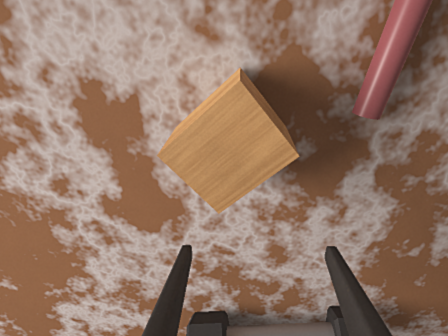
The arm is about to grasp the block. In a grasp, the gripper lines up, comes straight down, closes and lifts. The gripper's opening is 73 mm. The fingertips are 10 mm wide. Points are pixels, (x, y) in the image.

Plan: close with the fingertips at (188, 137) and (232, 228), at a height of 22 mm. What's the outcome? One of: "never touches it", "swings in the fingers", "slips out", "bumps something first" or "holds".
bumps something first
